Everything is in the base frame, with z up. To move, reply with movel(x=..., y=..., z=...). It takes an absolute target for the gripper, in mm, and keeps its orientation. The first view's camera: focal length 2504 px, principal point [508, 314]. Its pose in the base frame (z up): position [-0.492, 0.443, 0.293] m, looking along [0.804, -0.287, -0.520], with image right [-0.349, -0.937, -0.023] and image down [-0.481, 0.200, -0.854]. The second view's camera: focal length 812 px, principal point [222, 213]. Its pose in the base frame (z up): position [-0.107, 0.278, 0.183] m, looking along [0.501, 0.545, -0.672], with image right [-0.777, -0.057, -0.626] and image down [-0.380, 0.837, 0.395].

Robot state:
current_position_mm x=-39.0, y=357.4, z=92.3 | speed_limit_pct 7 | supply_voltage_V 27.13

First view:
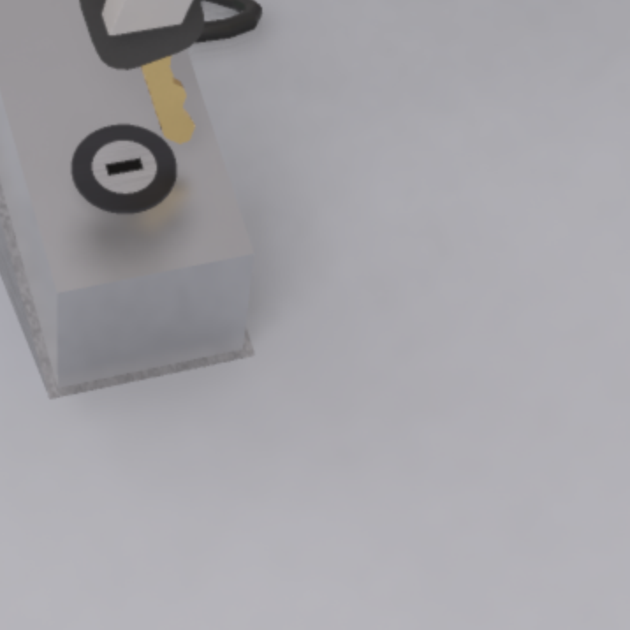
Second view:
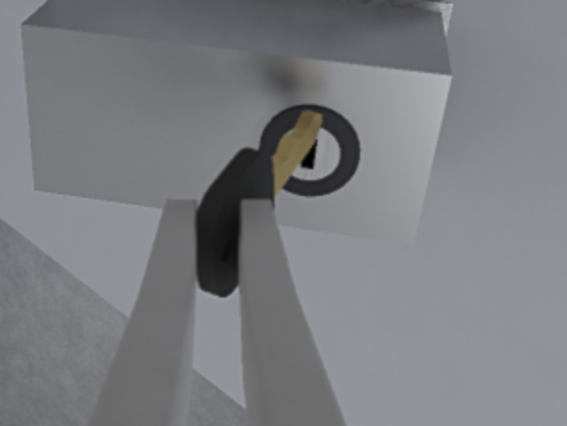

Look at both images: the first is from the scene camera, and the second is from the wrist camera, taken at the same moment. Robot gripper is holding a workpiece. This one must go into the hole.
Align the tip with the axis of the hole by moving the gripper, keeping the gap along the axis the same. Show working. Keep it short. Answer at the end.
Now at x=-39.0, y=357.4, z=92.3
Move by x=0.4, y=12.1, z=0.2
x: -39.0 + 0.4 = -38.6
y: 357.4 + 12.1 = 369.5
z: 92.3 + 0.2 = 92.5
=> movel(x=-38.6, y=369.5, z=92.5)
